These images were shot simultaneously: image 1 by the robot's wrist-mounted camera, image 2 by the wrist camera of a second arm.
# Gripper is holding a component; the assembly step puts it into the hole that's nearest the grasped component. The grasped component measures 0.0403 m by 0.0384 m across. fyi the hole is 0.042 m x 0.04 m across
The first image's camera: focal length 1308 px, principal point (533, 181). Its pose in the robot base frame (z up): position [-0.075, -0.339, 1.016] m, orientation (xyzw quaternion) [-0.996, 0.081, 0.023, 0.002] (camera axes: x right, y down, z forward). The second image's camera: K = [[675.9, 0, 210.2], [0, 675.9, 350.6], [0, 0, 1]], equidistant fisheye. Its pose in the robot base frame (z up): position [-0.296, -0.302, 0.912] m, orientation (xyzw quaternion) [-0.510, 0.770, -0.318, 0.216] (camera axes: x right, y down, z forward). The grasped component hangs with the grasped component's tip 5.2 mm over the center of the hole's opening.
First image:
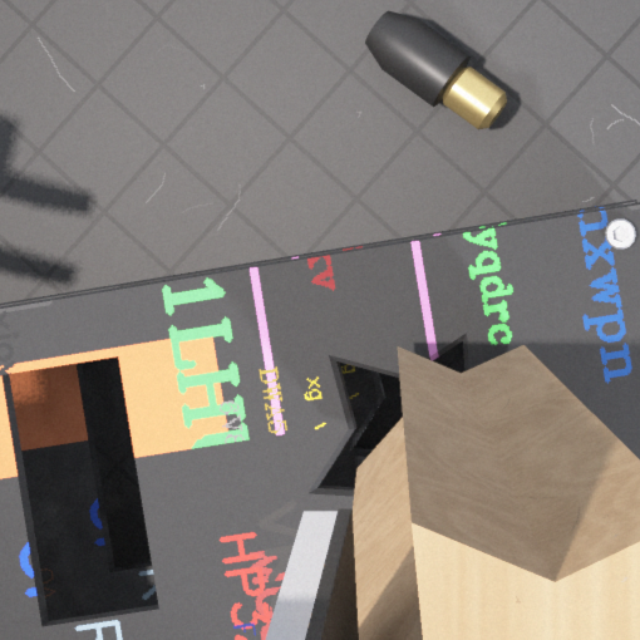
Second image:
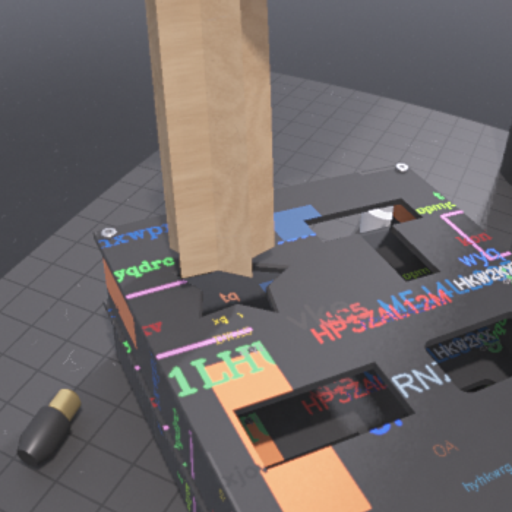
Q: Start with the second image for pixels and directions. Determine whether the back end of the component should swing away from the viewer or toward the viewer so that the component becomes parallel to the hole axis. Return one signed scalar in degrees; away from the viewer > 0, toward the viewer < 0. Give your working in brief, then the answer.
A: If it were straight, the component would be seen about 53° from end-on
It's seen about 62° from end-on
Its back end leans 62 - 53 = 9° away from the viewer, so its tip points toward the viewer
Final answer: -9

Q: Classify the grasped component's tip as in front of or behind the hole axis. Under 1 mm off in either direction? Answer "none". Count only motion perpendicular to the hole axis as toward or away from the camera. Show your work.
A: The second image: tip at (220, 254), hole at (233, 280)
The first image: tip at (460, 433), hole at (413, 439)
Let g be the gap along the axis, d the offset away from the second image's camera, and s the offset to the right in the second image
s ≈ -4.9 mm
In the second image it looks 9.7 mm out along the axis: 0.78 g + 0.63 d + 0.01 s = 9.7
In the first image it looks 6.9 mm across the axis (right is positive): 0.94 d + 0.34 s = 6.9
Solving: g = 5.1 mm, d = 9.1 mm
Final answer: behind

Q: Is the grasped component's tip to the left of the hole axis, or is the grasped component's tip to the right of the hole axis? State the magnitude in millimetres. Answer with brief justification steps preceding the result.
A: Tip at (220, 254), hole at (233, 280)
Gap along the axis ≈ 5.2 mm
Pushed straight in, it lands at (220, 265)
Its miss has a component of 13.1 px to the left
Scale that way ≈ 2.67 px/mm
Offset = 13.1 / 2.67 = 4.9 mm
Final answer: 4.9 mm left

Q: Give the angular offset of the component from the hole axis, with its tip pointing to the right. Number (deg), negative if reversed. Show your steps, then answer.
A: Tip at (220, 254)
50 mm back along its center line: (212, 127)
If it were straight, that would be at (220, 135)
The difference has a component of 8.6 px to the left
At about 2.97 px/mm, that's 8.6 / 2.97 = 2.9 mm
Its back end leans asin(2.9 / 50) = 3° that way, so its tip points to the right
Final answer: +3

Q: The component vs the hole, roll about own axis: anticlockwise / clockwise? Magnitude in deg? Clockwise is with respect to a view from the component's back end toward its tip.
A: 9° clockwise
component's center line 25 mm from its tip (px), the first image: (468, 457)
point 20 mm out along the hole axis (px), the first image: (398, 460)
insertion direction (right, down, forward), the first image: [0.05, 0.00, 1.00]
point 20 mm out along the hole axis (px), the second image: (234, 236)
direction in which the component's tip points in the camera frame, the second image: [0.06, 0.81, 0.59]
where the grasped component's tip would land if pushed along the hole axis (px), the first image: (463, 428)

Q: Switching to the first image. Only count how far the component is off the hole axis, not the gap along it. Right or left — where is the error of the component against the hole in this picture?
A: Right

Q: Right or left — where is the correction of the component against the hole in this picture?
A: Left

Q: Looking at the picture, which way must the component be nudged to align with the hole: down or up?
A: Down

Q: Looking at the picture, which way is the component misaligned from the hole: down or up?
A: Up
